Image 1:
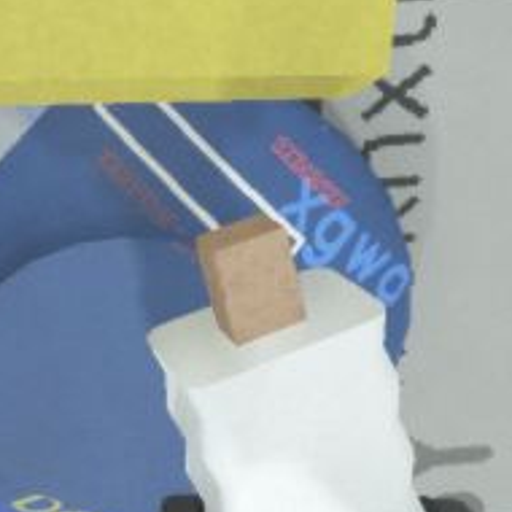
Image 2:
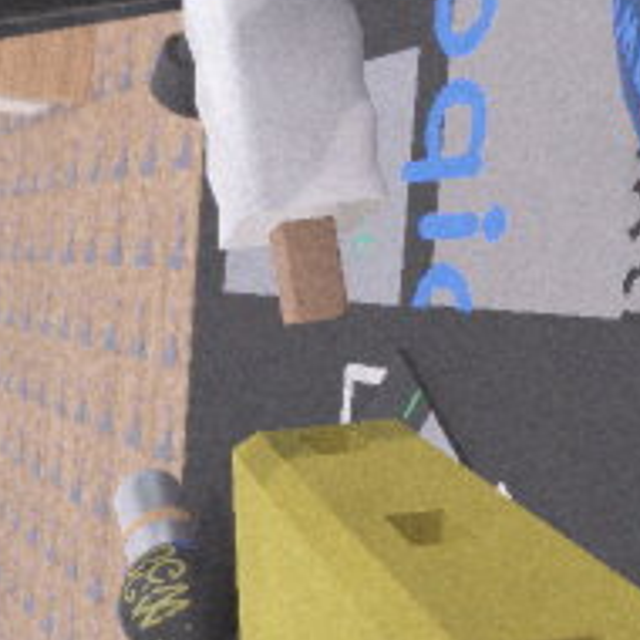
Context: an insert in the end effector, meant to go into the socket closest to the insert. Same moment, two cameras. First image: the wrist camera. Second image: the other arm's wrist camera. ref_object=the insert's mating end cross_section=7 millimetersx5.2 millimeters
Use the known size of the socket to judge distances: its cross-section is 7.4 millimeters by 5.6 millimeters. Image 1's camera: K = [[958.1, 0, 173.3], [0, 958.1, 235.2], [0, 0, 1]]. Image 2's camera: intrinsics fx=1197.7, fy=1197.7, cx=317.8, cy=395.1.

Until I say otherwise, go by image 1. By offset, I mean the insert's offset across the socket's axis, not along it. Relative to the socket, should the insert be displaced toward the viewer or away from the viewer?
Away from the viewer

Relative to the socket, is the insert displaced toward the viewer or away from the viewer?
Toward the viewer

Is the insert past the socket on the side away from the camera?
No

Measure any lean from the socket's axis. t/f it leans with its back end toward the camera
false

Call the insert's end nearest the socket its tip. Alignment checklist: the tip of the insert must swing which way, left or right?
right

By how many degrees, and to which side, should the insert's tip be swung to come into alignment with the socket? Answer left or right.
16 degrees, right

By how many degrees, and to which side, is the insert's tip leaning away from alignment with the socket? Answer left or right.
16 degrees, left
